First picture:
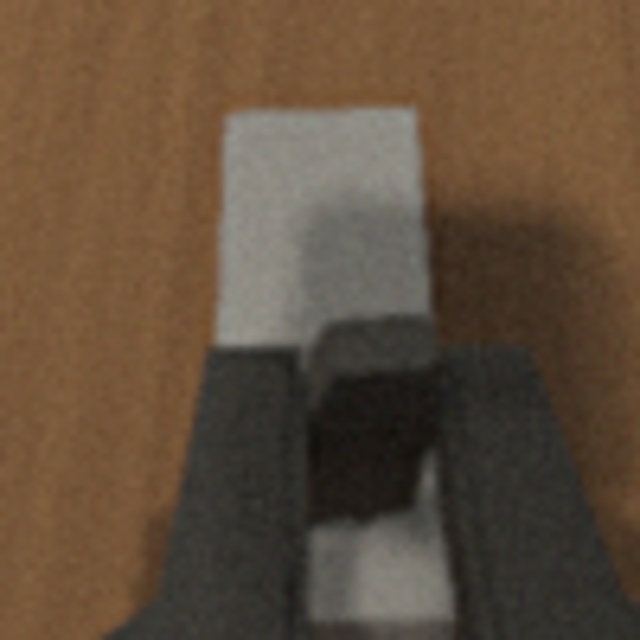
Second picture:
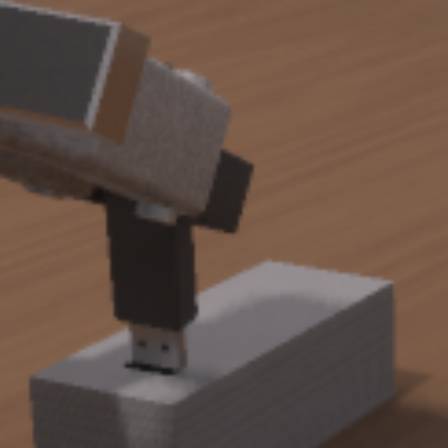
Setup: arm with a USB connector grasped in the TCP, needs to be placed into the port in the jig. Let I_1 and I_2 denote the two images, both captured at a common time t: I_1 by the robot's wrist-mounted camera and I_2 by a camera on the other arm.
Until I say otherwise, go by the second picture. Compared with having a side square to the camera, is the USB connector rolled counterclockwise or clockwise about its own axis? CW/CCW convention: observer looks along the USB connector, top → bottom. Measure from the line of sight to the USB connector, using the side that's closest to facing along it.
Clockwise
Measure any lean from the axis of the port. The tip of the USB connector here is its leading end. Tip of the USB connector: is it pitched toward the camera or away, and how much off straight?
Away, 6°
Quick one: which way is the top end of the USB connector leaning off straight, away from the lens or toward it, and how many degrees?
Toward the lens, 6°
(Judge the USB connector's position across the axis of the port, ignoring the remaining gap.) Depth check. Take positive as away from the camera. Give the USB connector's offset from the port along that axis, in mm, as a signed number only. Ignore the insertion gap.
-1
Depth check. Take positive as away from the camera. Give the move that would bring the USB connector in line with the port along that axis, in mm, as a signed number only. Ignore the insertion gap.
+1
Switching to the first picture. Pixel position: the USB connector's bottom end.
(355, 510)
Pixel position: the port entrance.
(338, 512)
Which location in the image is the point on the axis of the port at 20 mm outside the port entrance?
(333, 428)
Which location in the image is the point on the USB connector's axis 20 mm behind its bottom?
(364, 444)
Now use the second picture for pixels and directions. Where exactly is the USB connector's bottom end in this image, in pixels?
(159, 363)
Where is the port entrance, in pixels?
(151, 368)
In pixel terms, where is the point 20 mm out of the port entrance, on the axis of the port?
(142, 232)
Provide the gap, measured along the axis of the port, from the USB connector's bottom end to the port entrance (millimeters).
1
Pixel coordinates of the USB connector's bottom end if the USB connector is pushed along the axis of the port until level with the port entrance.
(160, 370)
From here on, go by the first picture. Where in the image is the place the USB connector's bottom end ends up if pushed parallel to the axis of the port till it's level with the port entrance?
(355, 514)
